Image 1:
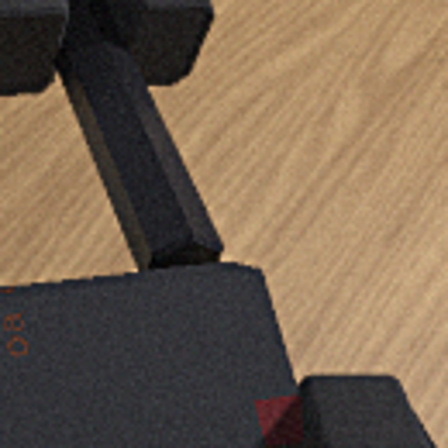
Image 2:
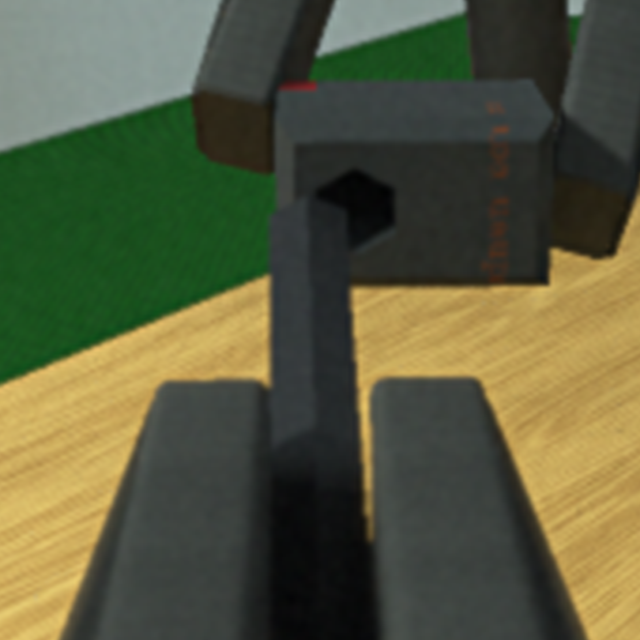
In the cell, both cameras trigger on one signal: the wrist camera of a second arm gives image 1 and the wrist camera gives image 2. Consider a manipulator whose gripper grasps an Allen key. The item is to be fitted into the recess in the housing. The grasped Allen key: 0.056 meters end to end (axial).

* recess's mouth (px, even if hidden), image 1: (147, 304)
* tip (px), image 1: (185, 269)
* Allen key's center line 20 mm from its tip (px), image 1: (121, 124)
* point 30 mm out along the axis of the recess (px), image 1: (79, 23)
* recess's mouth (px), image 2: (355, 211)
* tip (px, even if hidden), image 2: (308, 227)
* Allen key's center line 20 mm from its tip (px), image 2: (314, 381)
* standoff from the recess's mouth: 3.0 mm
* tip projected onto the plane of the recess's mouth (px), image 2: (309, 215)
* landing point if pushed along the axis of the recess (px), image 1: (194, 301)
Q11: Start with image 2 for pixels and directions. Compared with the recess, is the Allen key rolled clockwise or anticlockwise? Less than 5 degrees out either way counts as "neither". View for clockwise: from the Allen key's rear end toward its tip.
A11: neither
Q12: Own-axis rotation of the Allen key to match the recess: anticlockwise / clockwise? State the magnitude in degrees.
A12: 3.1 degrees clockwise
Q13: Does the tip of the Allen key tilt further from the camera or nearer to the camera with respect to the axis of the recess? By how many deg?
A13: 17.6 degrees nearer
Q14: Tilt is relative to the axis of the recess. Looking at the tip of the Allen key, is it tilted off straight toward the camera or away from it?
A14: Toward
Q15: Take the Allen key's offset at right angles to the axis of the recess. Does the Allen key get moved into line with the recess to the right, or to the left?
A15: right
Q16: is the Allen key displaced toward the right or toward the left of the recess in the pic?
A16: toward the left
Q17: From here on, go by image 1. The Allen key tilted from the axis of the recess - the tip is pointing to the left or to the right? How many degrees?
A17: 6.9 degrees right
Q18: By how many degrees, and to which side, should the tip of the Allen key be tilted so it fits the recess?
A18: 6.9° to the left
